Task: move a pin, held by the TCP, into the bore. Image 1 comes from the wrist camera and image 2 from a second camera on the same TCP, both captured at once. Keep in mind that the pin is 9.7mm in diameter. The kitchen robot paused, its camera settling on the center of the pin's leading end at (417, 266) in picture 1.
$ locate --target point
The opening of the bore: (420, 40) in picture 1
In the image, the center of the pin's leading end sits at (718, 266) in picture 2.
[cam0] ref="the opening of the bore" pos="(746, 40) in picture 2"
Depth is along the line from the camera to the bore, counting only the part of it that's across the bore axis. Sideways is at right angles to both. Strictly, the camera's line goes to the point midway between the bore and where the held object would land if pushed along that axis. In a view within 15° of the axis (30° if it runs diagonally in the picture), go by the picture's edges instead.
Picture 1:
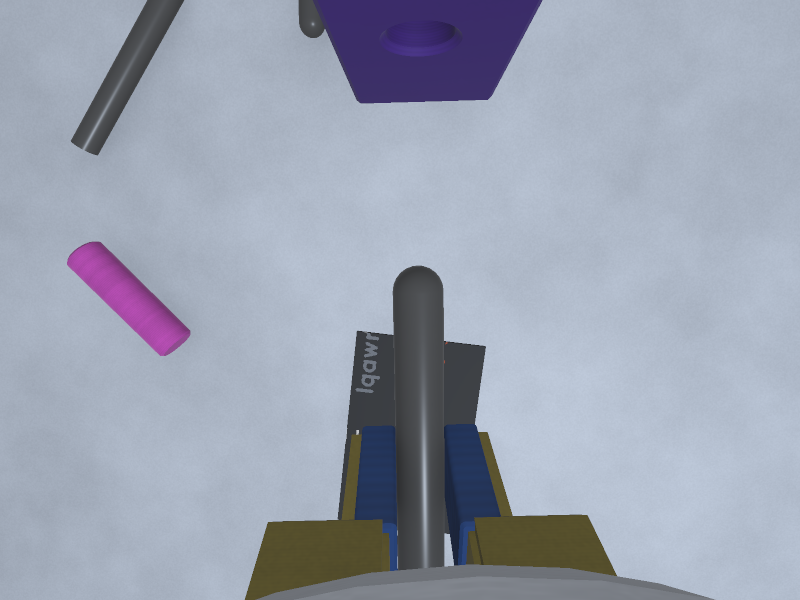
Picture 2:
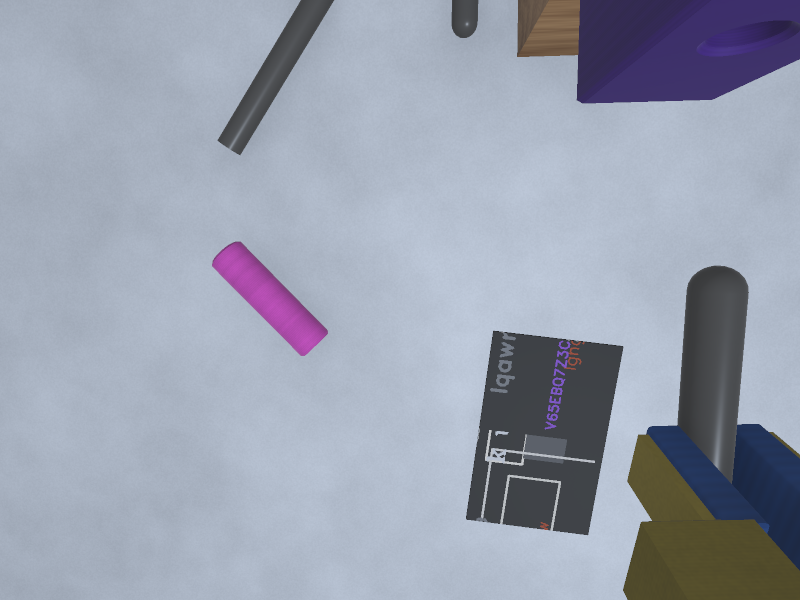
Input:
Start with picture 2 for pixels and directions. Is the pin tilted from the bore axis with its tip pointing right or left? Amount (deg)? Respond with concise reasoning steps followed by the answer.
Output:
Tip at (718, 266)
30 mm back along its center line: (706, 417)
If it were straight, that would be at (706, 417)
The difference has a component of 0.0 px right
At about 6.18 px/mm, that's 0.0 / 6.18 = 0.0 mm
Its back end leans asin(0.0 / 30) = 0° that way
Answer: 0°
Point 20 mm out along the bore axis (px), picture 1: (421, 158)
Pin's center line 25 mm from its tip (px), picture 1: (419, 393)
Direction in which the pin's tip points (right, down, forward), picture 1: [-0.02, -0.99, -0.14]
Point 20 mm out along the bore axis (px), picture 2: (736, 158)
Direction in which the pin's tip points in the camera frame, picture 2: [-0.02, -0.99, -0.14]
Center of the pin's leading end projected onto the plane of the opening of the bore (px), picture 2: (736, 42)
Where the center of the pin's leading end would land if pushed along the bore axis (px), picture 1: (415, 42)
